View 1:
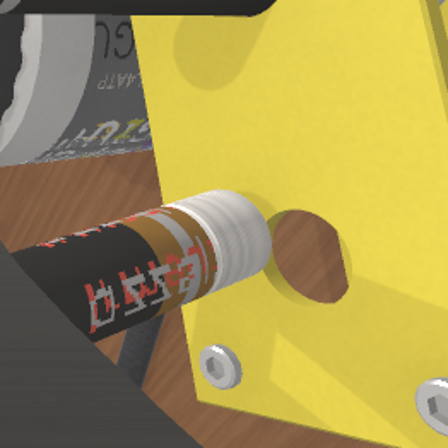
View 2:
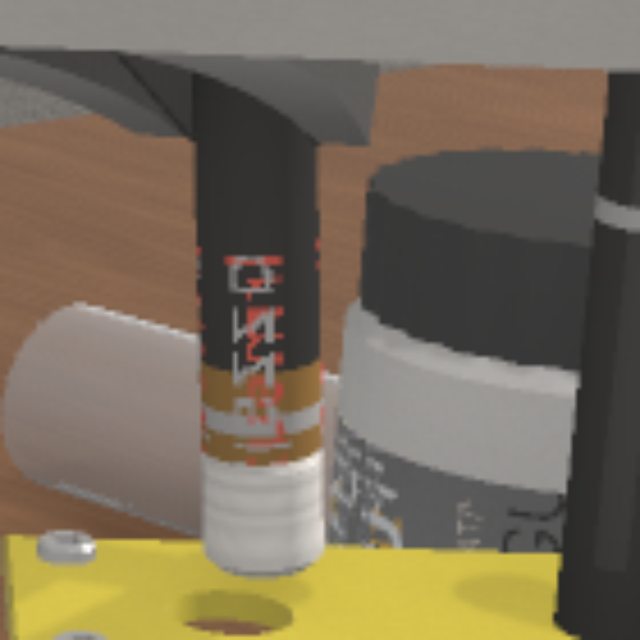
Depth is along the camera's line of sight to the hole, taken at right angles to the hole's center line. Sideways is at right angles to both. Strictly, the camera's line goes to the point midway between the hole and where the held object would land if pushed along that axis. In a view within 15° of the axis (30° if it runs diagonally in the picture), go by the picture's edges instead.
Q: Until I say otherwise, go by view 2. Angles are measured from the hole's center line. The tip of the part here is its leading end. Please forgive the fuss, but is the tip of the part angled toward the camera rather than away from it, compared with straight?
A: No

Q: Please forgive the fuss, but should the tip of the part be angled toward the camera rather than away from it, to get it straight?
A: Yes

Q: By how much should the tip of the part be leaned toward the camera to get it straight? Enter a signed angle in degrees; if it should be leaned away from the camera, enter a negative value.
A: 2°

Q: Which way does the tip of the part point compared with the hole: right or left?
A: Right

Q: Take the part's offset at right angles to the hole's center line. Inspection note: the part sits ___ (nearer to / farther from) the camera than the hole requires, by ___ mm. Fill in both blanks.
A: Farther from, 6.5 mm

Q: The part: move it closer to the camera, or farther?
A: Closer

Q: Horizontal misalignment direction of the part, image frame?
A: right

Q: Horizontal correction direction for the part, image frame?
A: left

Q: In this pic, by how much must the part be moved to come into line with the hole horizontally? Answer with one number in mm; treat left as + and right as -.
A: +2.6 mm
